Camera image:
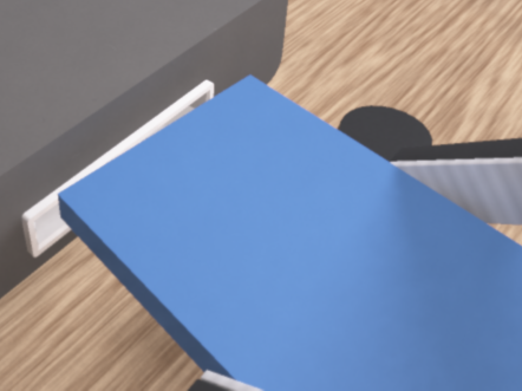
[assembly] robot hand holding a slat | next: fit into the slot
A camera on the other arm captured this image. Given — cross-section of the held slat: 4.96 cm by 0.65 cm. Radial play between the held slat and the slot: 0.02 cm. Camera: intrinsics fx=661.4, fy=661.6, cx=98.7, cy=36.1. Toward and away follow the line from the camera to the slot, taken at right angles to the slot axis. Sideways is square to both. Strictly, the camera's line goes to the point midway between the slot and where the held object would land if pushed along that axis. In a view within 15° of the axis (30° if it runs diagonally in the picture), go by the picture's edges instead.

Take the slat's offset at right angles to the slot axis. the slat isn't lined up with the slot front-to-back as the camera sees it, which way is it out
forward, toward the camera
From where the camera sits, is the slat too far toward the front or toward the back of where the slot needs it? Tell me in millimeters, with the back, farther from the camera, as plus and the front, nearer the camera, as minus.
-5 mm
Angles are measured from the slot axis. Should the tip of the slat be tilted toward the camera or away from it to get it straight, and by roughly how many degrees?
Toward the camera, 1.6°
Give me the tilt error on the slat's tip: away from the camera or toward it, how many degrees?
Away from the camera, 1.6°
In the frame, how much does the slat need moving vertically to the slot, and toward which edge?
7 mm, toward the bottom edge
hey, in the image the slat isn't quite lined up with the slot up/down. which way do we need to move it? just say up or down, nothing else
down
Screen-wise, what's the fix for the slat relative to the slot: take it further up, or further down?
Take it further down on the screen.
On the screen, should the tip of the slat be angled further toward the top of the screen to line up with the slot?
No
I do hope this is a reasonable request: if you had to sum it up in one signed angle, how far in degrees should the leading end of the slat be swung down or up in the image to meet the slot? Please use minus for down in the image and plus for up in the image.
-6.6°
